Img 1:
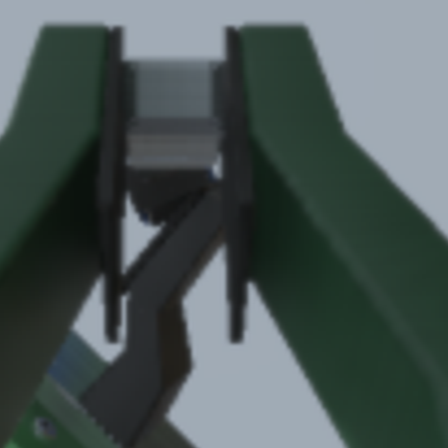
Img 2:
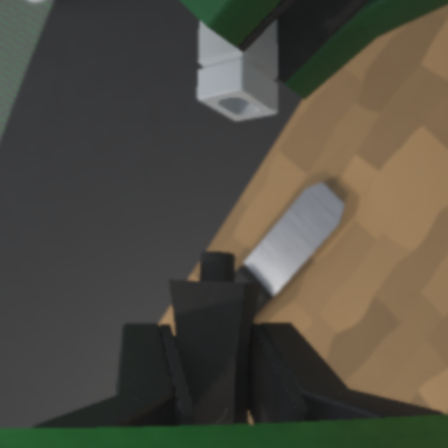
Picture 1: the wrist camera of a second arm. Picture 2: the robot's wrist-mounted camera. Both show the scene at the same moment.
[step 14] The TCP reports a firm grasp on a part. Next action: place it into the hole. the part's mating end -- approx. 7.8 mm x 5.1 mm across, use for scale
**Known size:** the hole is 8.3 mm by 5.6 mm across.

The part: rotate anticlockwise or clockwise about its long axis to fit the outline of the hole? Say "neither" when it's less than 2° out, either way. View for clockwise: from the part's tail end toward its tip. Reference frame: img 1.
anticlockwise
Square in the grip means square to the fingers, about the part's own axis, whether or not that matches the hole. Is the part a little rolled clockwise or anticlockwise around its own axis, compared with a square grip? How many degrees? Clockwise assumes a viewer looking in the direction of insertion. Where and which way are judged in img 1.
anticlockwise, 25°
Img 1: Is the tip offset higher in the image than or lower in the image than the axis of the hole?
higher
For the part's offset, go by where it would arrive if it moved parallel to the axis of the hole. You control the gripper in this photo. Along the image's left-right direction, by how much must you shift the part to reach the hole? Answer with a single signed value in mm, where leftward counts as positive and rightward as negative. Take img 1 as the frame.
-2.6 mm
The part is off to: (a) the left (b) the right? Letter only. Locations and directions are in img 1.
a
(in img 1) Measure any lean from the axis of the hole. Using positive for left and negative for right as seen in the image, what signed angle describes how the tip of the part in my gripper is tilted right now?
5°
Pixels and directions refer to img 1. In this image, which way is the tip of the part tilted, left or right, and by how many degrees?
Left, 5 degrees
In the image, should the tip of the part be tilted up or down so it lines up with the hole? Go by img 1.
up
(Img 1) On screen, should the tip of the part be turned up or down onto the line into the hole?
up
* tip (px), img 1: (156, 160)
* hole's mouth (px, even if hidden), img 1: (172, 134)
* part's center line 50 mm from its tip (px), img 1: (179, 194)
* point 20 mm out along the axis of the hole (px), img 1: (171, 160)
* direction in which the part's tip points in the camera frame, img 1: [-0.09, -0.25, -0.97]
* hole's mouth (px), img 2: (238, 106)
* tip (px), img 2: (218, 252)
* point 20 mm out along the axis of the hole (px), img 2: (235, 212)
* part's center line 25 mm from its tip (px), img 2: (211, 398)
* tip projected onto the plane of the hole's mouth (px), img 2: (224, 102)
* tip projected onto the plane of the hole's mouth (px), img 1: (154, 125)
